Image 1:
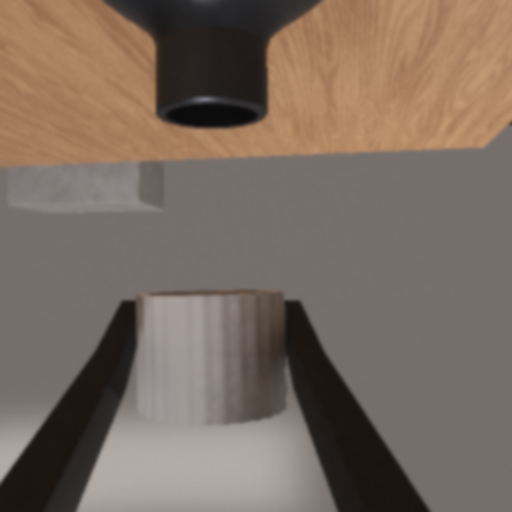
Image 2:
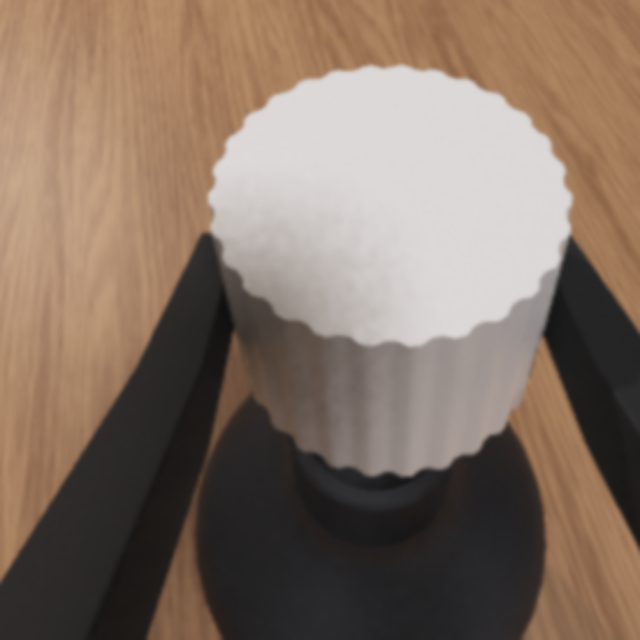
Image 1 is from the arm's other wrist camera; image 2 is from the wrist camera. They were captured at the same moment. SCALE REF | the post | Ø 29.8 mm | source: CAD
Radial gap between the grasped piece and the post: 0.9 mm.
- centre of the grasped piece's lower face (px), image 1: (210, 292)
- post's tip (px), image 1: (211, 116)
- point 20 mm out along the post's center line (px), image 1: (211, 191)
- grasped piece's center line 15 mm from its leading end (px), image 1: (211, 355)
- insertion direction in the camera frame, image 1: [0.00, -1.00, 0.07]
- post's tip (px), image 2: (373, 416)
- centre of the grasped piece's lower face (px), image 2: (386, 326)
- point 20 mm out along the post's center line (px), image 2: (376, 358)
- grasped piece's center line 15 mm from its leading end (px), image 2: (387, 254)
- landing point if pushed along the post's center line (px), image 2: (377, 474)
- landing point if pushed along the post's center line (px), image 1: (210, 106)
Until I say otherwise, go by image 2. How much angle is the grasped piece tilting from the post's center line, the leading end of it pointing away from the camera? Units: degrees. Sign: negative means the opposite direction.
0
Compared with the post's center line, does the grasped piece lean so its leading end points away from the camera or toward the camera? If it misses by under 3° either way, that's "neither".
neither
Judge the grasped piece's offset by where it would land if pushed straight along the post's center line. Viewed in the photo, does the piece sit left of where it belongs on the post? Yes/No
No
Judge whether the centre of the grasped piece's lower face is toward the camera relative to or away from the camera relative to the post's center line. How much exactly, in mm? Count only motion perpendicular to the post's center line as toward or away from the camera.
9.6 mm toward
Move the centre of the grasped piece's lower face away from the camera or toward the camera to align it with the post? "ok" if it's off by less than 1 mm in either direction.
away
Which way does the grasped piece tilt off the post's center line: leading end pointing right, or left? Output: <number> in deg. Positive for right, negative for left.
+1
